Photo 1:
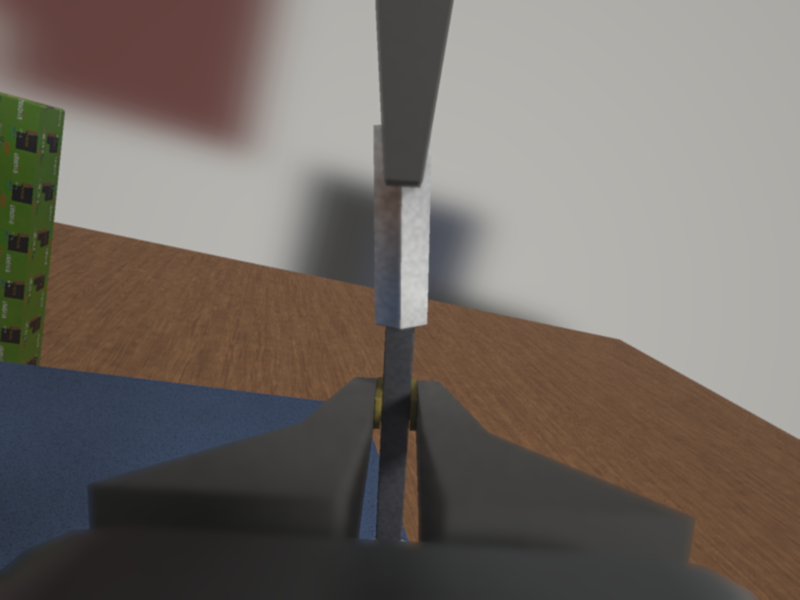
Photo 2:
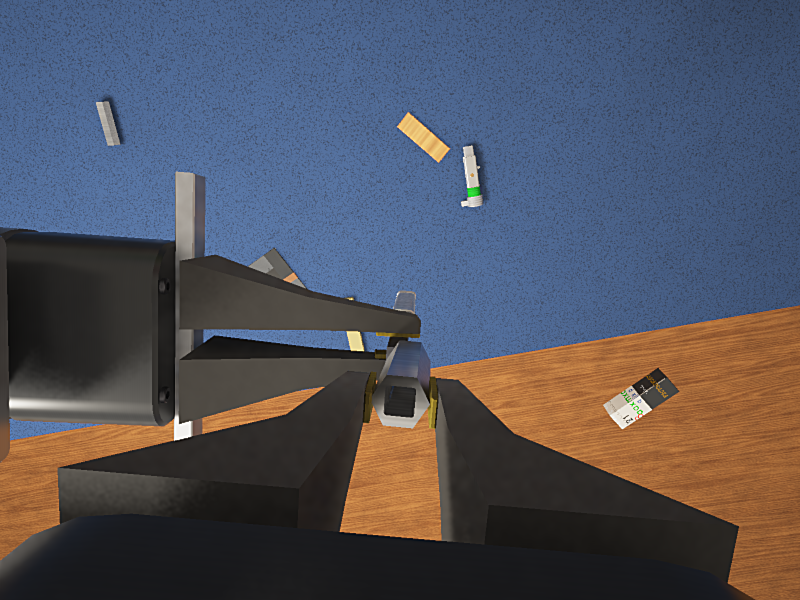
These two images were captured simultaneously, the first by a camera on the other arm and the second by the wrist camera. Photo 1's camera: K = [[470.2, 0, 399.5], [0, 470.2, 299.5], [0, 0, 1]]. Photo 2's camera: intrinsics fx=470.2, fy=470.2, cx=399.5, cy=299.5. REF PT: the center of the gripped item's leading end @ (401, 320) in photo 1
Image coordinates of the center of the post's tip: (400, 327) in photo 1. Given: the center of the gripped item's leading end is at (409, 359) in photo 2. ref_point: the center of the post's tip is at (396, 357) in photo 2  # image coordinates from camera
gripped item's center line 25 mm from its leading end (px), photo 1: (402, 208)
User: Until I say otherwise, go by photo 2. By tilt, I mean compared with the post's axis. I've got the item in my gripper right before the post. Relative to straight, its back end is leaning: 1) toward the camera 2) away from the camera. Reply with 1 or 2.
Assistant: 1
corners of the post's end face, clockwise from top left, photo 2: (386, 346), (407, 348), (405, 368), (385, 366)
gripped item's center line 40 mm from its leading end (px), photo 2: (400, 399)
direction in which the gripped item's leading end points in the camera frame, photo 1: [-0.01, 0.96, 0.28]
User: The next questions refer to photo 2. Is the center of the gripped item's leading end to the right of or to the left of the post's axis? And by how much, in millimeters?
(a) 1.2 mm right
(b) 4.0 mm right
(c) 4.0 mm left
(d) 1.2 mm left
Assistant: b
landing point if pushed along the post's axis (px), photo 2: (409, 358)
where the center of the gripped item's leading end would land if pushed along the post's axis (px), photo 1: (401, 322)
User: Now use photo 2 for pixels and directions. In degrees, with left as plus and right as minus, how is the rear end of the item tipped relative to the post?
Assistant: +2.1°
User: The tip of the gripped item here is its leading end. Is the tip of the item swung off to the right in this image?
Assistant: Yes.
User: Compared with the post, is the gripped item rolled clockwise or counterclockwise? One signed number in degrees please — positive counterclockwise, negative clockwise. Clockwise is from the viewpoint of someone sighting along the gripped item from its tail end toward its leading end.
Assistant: 0.0
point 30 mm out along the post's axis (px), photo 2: (390, 389)
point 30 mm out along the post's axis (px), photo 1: (407, 187)
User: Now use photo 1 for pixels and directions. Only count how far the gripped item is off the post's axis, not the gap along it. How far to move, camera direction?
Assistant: 4.0 mm toward the camera.
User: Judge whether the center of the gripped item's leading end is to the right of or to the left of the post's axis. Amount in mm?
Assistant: right, 0.1 mm
